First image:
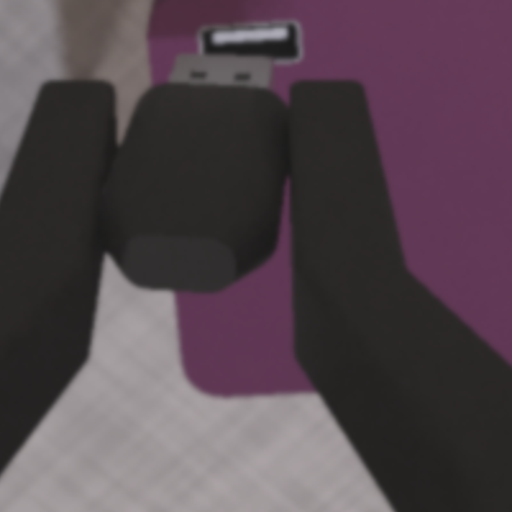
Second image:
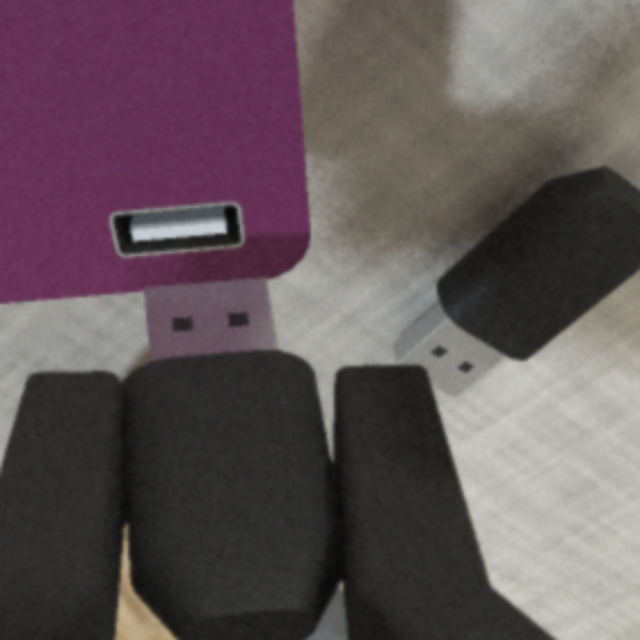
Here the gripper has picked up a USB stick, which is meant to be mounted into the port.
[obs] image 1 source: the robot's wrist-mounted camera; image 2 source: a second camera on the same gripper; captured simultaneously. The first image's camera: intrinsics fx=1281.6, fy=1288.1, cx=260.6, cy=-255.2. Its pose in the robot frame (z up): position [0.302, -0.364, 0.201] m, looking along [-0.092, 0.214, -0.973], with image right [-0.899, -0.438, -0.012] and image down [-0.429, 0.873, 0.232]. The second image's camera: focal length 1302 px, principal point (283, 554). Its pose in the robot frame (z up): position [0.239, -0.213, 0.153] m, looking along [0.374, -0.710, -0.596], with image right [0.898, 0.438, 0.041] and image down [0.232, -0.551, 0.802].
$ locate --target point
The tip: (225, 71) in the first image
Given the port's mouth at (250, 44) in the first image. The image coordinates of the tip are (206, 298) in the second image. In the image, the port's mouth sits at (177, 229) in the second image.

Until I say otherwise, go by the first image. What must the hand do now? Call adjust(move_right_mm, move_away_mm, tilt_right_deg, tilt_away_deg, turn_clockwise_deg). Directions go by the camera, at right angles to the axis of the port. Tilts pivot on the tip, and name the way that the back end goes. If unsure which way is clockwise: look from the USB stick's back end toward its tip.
adjust(2.9, 0.8, 5, 1, -5)
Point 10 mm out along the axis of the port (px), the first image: (248, 81)
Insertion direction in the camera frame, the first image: [0.01, -0.23, 0.97]
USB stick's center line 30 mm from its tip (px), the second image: (236, 542)
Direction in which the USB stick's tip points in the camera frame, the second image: [-0.12, -0.81, 0.58]
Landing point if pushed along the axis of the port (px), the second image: (205, 236)
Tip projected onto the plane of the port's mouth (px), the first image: (228, 37)
